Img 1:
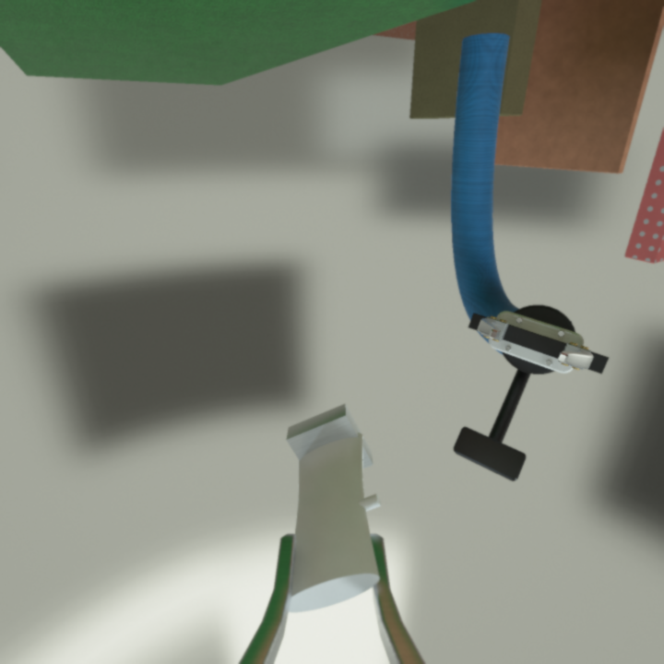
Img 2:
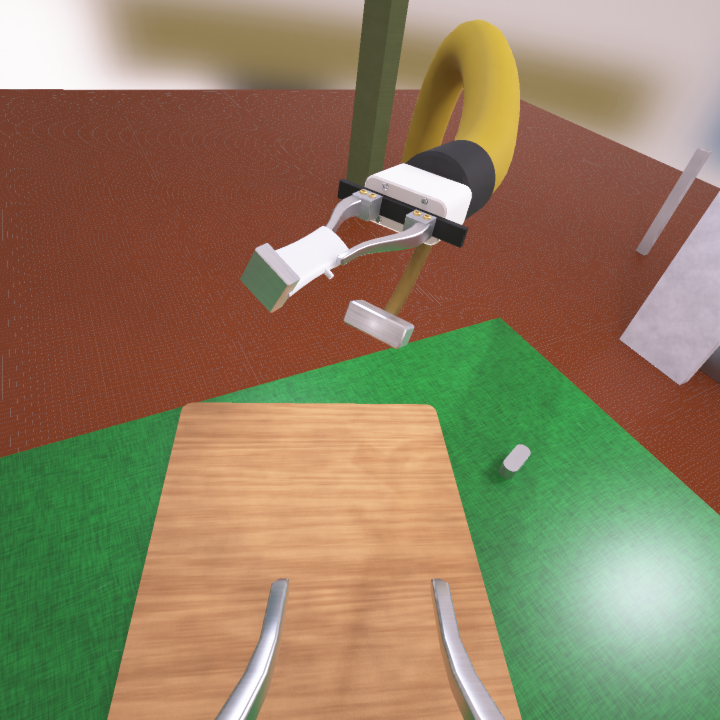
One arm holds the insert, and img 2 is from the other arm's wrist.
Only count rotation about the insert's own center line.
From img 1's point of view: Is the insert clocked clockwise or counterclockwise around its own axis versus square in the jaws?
counterclockwise
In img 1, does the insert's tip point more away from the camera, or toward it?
away
